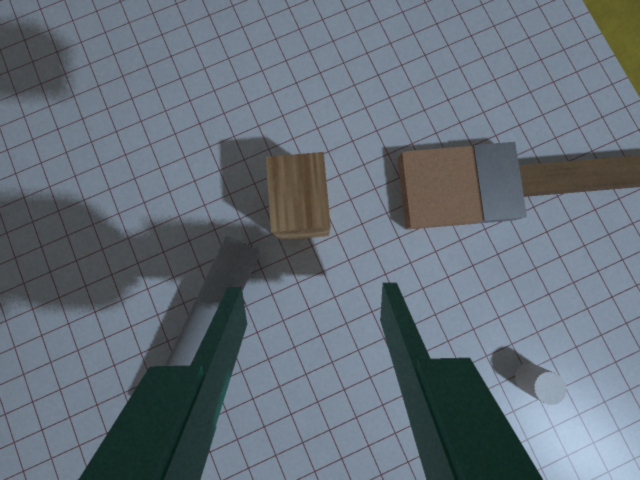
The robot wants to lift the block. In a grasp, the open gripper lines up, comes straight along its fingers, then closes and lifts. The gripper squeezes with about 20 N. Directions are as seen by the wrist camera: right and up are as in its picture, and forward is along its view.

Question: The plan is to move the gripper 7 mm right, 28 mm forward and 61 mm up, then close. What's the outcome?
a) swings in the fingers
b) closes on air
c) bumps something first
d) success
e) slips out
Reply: d

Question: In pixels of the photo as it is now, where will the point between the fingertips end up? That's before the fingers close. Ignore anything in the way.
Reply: (326, 189)

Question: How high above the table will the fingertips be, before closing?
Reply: 21 mm
